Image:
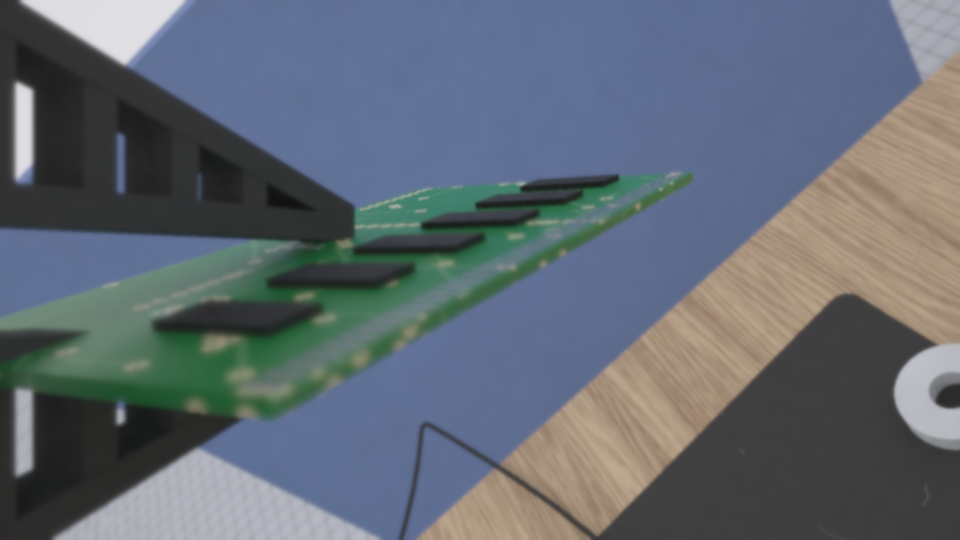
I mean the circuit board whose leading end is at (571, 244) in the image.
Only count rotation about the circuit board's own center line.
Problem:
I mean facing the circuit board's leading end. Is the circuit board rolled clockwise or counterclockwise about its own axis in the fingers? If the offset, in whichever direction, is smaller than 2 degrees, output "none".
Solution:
counterclockwise
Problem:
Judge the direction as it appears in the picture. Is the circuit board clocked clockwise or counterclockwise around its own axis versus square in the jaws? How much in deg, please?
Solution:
15 degrees counterclockwise
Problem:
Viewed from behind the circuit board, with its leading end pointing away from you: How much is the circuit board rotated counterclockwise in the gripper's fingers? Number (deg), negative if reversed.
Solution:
-15
